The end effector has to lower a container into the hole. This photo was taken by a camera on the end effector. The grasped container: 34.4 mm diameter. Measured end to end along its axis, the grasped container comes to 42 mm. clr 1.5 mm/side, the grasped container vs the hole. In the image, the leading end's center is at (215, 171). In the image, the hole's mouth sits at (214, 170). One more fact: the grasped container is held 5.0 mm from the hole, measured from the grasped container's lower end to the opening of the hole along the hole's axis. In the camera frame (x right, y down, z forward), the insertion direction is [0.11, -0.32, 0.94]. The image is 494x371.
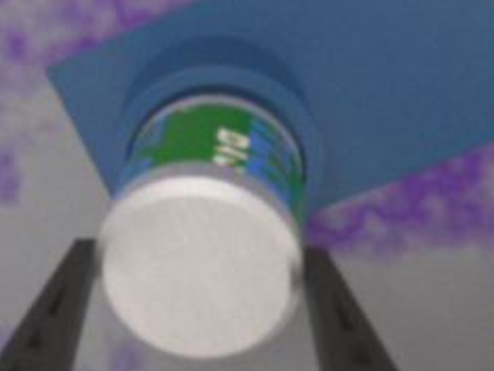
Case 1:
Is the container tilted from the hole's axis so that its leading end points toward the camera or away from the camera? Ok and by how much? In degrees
3° toward

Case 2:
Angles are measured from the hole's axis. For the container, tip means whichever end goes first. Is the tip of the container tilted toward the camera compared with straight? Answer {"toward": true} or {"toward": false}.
{"toward": true}

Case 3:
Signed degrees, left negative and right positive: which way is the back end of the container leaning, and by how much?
-5°

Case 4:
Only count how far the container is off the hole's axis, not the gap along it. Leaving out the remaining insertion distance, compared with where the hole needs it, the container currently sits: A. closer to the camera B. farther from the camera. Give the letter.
A
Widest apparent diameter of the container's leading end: 151 px
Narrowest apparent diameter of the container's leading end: 135 px
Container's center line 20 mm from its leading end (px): (206, 216)
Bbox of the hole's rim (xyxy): [125, 84, 306, 251]
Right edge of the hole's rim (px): (306, 169)
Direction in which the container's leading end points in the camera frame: [0.19, -0.37, 0.91]
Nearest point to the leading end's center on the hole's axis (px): (215, 179)
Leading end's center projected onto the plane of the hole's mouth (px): (215, 162)
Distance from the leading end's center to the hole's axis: 1.7 mm
